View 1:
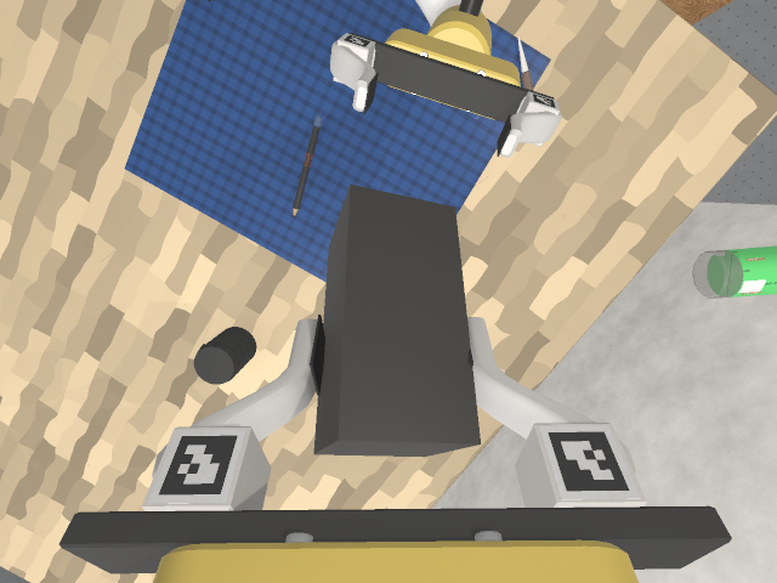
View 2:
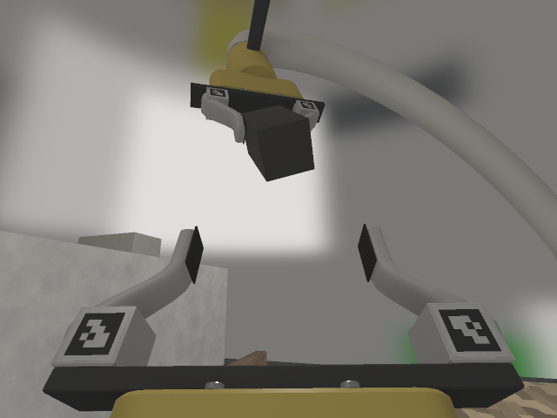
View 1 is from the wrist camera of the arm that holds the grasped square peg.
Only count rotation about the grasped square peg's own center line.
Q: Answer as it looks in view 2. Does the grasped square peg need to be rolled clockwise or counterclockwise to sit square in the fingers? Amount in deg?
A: 19 degrees clockwise
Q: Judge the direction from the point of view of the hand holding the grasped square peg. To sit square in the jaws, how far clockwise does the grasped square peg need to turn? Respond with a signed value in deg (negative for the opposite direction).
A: -19
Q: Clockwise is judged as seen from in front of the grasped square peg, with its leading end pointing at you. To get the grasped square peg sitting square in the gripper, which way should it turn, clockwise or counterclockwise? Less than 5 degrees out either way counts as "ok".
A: Clockwise
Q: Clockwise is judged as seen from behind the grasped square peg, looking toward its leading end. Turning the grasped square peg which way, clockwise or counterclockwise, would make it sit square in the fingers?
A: Counterclockwise
